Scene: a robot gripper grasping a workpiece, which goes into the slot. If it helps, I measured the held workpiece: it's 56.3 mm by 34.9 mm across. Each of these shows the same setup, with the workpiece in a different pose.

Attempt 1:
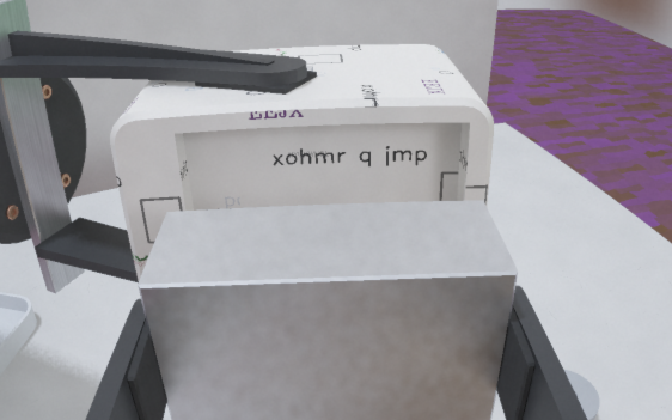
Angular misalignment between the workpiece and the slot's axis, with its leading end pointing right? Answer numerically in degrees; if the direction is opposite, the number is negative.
0
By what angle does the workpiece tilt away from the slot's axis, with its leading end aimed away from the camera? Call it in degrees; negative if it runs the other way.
0
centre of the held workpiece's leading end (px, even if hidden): (328, 286)

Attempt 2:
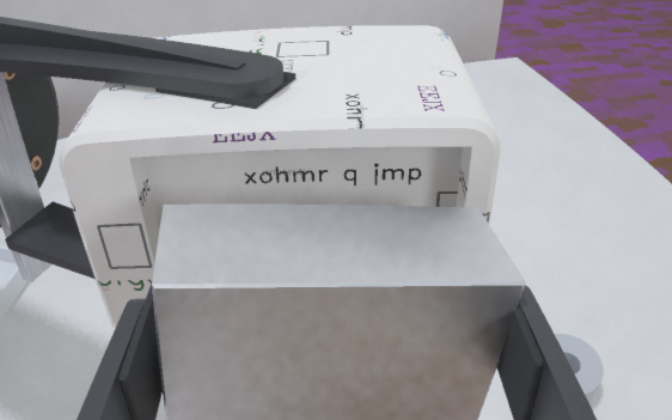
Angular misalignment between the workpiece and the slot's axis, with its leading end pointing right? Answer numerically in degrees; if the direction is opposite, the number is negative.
-8
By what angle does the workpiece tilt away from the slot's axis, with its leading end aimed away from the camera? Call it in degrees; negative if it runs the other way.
6
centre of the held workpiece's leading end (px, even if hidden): (318, 284)

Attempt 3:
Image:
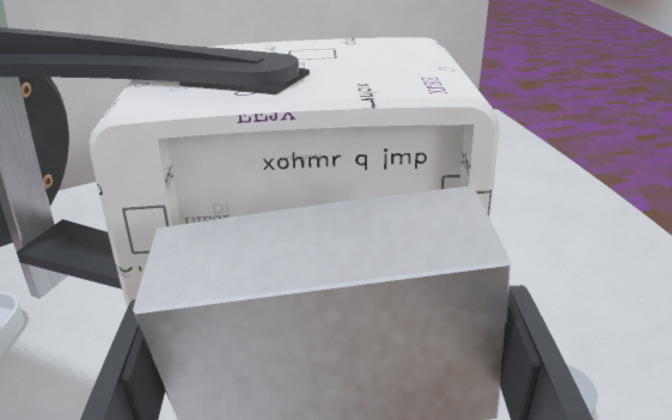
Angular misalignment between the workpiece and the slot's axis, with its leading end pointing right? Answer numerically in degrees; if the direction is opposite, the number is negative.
-1
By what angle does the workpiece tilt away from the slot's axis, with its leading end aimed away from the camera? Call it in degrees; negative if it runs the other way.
-1
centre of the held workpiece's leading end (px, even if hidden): (325, 284)

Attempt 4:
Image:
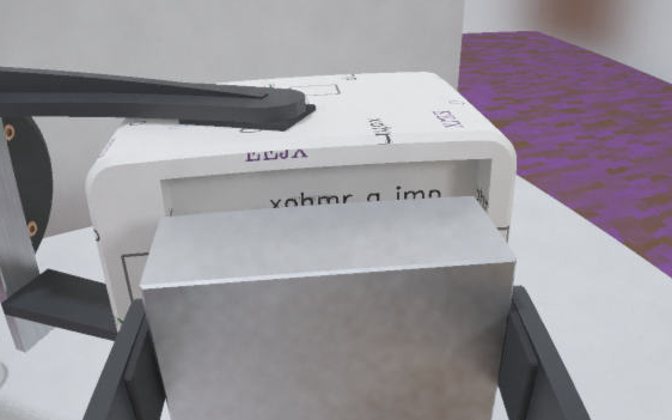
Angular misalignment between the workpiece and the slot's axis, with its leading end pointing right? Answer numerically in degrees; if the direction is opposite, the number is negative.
0
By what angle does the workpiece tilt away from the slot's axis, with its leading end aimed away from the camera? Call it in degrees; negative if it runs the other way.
0
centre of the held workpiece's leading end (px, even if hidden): (322, 288)

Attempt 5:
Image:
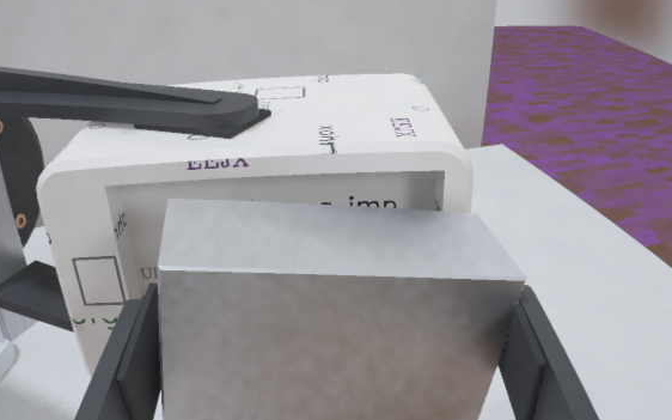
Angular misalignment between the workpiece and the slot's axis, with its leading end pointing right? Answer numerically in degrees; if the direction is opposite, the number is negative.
-8
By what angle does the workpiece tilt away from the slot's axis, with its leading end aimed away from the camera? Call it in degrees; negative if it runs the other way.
1
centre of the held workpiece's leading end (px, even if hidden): (317, 287)
